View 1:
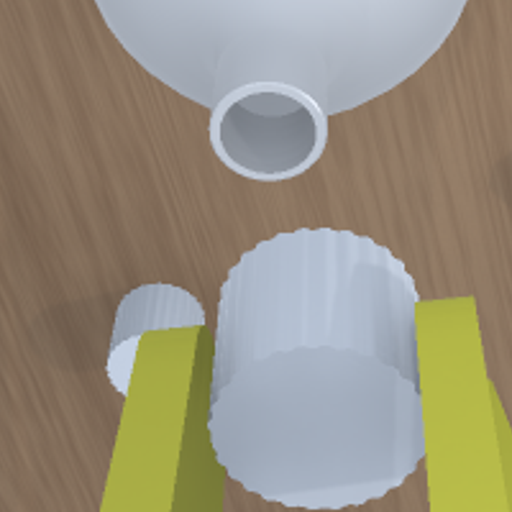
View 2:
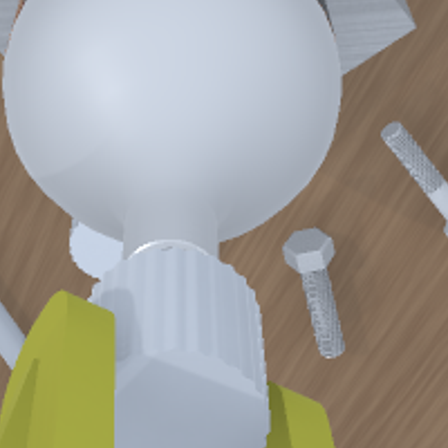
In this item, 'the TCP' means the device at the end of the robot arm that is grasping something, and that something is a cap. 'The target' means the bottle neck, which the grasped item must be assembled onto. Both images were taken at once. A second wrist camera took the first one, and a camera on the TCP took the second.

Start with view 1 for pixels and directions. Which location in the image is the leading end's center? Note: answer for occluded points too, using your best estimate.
(319, 307)
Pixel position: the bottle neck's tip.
(268, 133)
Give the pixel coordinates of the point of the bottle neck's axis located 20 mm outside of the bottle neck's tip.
(260, 262)
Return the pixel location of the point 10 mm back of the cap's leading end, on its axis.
(319, 387)
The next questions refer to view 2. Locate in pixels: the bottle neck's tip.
(170, 281)
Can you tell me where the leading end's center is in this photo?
(172, 319)
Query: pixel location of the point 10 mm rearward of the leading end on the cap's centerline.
(171, 388)
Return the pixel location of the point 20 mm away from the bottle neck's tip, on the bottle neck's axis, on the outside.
(169, 401)
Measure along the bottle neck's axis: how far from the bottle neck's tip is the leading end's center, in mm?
17 mm
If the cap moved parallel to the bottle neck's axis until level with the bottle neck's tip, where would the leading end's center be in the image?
(172, 220)
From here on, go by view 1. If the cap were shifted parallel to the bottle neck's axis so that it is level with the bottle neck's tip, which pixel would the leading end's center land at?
(319, 192)
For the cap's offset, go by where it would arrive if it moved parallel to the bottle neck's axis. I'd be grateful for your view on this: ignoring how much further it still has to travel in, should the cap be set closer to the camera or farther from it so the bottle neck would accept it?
closer
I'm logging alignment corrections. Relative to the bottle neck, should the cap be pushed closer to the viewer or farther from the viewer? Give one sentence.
It should be pushed closer to the viewer.
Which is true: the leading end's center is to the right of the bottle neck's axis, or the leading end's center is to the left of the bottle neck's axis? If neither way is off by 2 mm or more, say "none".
Right
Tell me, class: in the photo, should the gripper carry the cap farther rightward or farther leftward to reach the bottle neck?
It should carry it farther leftward.
